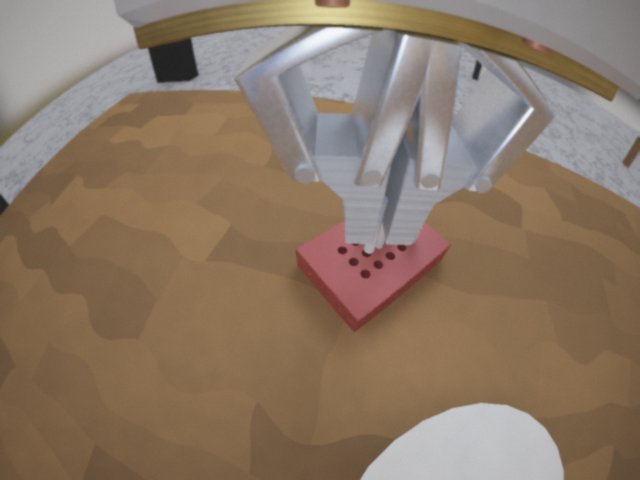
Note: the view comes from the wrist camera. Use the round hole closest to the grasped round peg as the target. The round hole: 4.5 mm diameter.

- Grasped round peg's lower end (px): [368, 248]
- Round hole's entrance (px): [365, 274]
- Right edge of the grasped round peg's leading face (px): [374, 250]
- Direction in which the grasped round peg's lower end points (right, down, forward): [-0.02, 0.60, 0.80]
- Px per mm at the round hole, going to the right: 2.3
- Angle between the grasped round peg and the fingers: 1 degree
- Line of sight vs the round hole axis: 32 degrees
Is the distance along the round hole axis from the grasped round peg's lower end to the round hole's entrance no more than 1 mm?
No
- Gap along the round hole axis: 18.5 mm
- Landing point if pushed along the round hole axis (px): [362, 273]
